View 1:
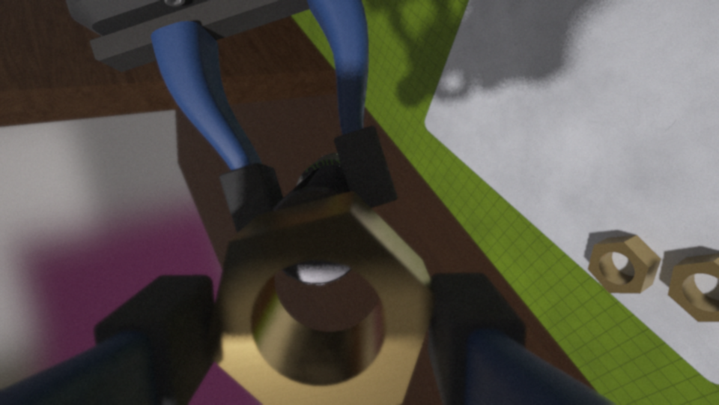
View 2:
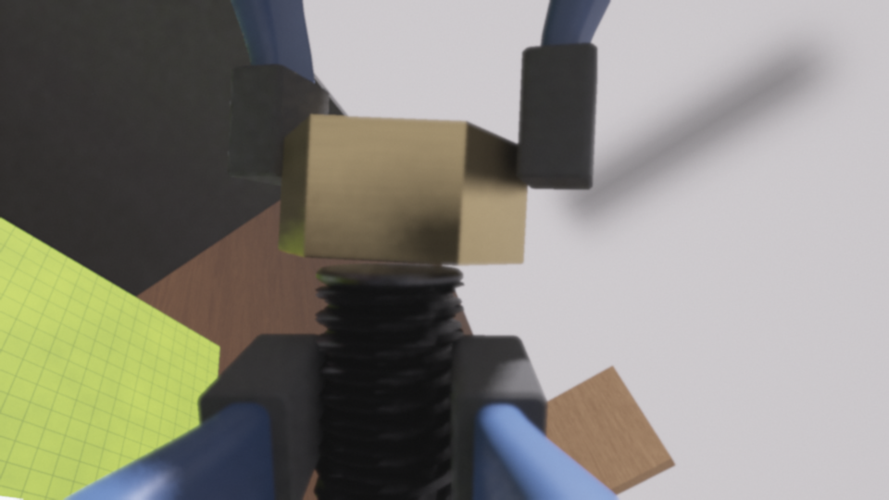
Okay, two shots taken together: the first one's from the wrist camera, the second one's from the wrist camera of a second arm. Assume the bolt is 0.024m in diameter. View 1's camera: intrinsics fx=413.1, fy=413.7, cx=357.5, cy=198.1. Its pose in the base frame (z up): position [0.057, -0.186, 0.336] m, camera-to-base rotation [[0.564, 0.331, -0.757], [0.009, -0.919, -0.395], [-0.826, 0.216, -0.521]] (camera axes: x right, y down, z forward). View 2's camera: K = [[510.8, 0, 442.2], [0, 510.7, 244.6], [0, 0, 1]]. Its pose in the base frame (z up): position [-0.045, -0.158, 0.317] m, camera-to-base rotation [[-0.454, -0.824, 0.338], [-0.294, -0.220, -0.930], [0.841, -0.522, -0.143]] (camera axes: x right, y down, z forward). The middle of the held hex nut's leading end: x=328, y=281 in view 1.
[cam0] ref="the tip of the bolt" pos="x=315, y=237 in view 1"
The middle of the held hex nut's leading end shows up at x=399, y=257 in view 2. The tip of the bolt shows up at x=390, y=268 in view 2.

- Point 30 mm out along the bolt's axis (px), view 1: x=298, y=284
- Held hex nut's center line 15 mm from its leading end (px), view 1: x=321, y=311
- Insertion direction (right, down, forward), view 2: [-0.02, 1.00, 0.04]
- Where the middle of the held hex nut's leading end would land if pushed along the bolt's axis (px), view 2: x=399, y=263
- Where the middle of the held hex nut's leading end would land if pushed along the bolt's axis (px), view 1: x=328, y=280
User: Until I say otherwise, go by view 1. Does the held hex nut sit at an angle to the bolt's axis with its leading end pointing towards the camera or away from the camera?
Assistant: Towards
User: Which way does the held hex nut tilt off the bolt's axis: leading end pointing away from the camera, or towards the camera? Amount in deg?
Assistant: 2° towards
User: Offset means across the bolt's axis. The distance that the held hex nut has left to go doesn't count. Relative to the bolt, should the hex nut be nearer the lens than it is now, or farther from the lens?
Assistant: Nearer
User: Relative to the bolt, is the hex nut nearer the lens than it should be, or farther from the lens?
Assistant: Farther
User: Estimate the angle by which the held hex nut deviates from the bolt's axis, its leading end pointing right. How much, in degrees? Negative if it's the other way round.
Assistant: +1
